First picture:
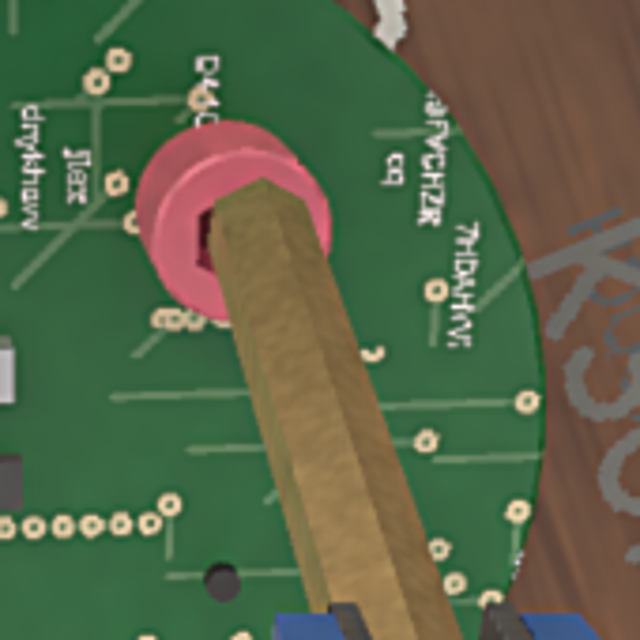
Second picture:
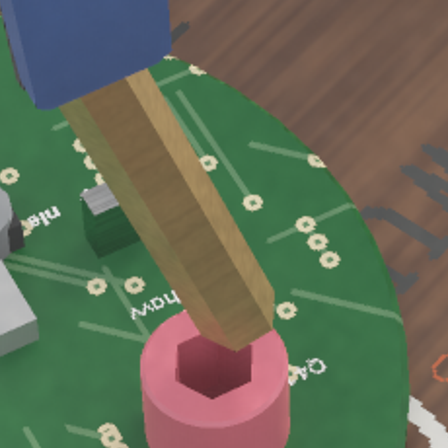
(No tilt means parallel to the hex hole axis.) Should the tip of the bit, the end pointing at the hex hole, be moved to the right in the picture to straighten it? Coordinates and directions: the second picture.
No
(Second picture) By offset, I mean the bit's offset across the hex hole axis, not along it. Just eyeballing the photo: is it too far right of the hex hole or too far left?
It's too far right.
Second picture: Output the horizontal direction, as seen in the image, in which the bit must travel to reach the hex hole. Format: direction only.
left
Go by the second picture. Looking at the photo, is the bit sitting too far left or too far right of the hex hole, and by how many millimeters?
Too far right, 2.6 mm
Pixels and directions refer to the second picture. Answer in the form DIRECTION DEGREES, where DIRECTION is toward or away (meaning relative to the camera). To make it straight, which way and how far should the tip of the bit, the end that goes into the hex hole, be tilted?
toward 7
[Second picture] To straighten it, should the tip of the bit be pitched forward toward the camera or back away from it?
The tip should be pitched forward toward the camera.
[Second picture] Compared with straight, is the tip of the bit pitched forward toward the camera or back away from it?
The tip is pitched back away from the camera.
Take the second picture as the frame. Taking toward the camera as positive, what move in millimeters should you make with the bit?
1.3 mm
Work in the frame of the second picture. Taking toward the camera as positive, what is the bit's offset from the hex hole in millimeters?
-1.3 mm
